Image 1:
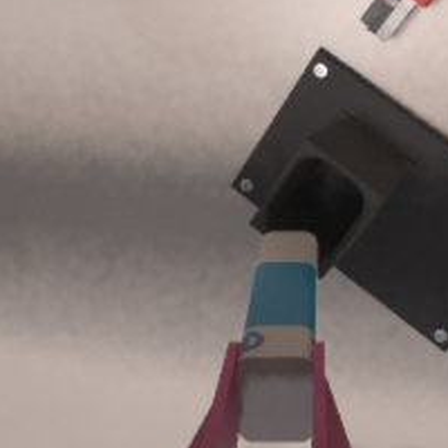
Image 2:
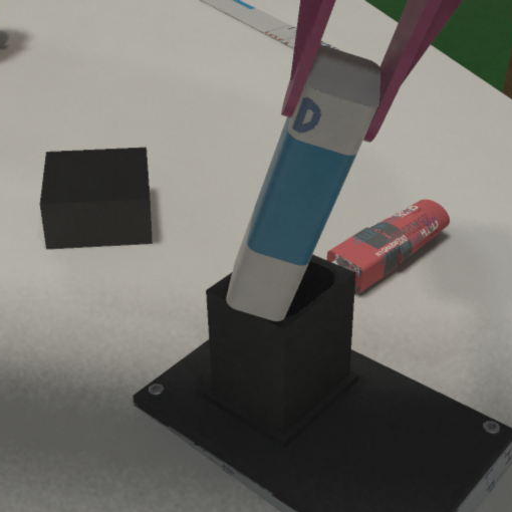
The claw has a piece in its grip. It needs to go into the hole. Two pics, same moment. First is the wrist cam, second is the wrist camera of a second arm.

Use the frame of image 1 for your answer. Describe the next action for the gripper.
Tilt the piece's rear end 18° left and 5° toward the top of the picture, pivoting on its leading end. Turn it 33° clockwise, as seen from its rear end. Shift the piece 5 mm right and 15 mm toward the top of the picture. Then guide it straight in.
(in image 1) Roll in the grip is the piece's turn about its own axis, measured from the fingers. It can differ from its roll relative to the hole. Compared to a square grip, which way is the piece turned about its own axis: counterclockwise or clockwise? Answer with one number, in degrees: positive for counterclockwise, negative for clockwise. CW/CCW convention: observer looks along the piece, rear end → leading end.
0
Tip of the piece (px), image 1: [289, 265]
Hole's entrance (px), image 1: [313, 210]
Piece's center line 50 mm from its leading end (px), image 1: [280, 357]
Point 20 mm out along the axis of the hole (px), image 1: [289, 229]
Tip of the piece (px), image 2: [259, 288]
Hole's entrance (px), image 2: [281, 281]
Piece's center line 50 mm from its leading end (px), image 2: [319, 137]
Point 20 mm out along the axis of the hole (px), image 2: [281, 222]
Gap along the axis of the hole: 8 mm
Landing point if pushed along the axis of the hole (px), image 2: [259, 312]
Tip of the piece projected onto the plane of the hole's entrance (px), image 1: [298, 256]
